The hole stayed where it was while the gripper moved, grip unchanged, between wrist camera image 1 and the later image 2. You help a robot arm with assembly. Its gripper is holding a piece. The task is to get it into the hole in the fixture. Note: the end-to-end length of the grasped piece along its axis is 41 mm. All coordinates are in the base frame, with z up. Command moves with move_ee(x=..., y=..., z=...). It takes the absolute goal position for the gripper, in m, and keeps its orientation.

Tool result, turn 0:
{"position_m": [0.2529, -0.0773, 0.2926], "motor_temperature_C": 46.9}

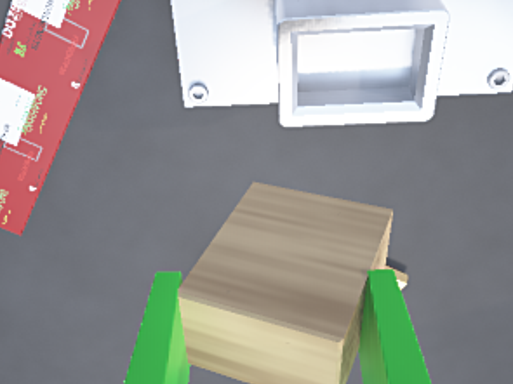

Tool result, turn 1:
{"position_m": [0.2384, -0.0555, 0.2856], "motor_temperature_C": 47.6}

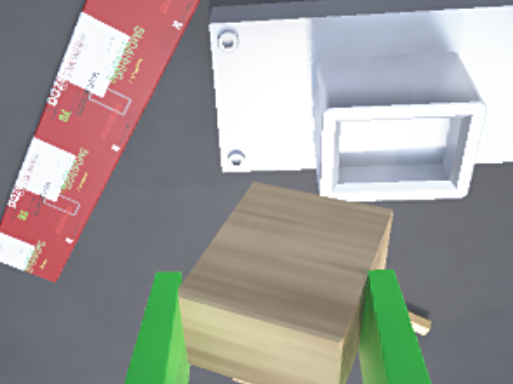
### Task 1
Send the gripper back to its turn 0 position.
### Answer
move_ee(x=0.2529, y=-0.0773, z=0.2926)

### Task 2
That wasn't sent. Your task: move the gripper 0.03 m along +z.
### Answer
move_ee(x=0.2384, y=-0.0555, z=0.3156)

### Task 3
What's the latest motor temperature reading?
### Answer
47.6 C
